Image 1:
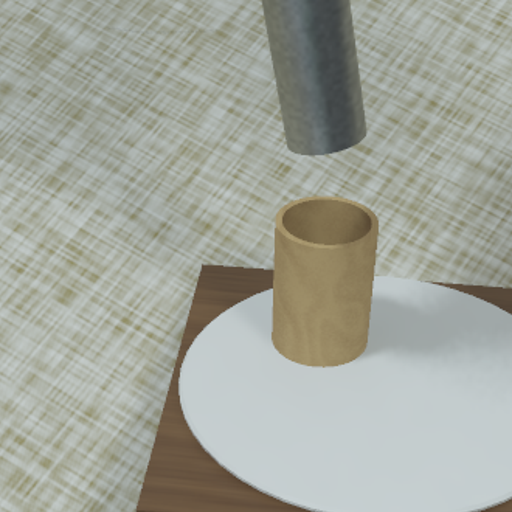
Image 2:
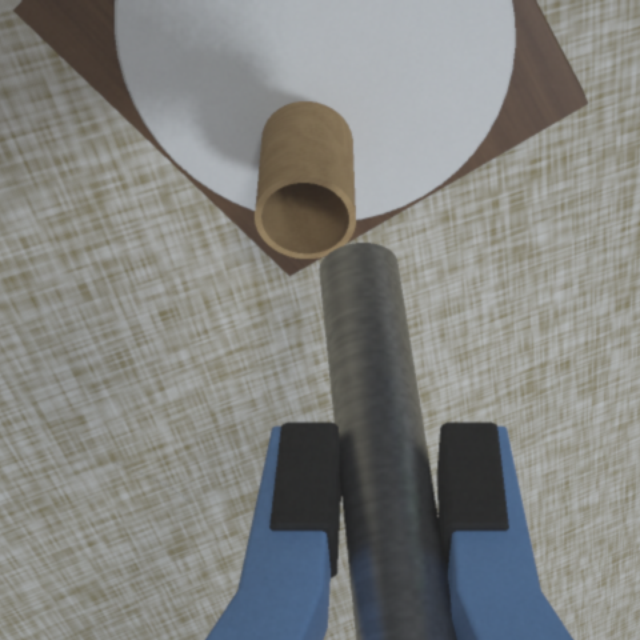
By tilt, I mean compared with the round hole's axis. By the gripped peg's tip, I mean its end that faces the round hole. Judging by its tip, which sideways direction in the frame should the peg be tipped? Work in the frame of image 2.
Right
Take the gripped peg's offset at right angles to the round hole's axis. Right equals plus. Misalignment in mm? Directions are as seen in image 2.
10.3 mm
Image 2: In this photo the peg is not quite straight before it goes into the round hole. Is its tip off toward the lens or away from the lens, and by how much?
Toward the lens, 12°
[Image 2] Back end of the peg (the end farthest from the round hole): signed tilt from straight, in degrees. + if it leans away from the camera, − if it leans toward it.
12°
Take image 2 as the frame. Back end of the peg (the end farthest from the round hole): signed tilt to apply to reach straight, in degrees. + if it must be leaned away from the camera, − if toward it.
-12°
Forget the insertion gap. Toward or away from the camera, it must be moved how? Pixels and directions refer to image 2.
Away from the camera
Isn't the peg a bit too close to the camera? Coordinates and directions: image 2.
Yes
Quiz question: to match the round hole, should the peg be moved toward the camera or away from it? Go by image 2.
Away from it
